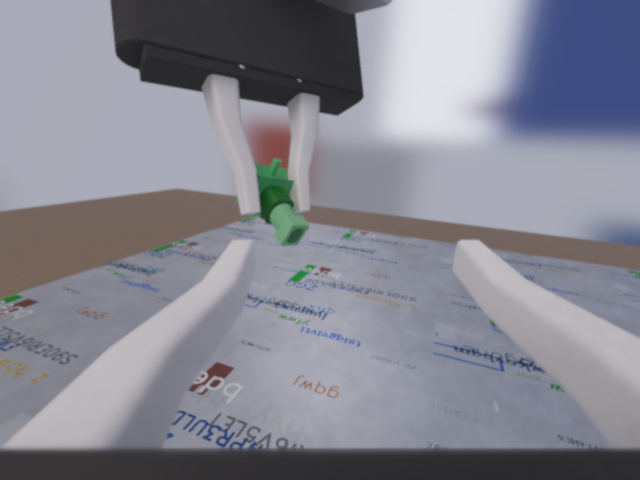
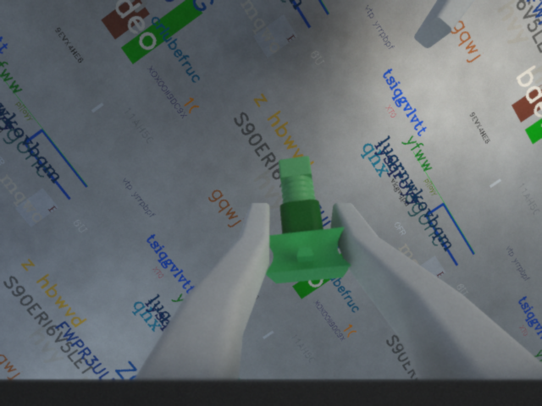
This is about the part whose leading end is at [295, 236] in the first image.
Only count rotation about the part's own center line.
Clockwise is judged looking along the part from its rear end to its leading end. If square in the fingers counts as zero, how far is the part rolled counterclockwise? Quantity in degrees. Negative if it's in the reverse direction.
+9
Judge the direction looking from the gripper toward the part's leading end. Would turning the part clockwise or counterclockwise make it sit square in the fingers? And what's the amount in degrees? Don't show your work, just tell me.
clockwise, 9 degrees
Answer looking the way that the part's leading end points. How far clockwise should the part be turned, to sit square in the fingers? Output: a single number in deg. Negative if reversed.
+9
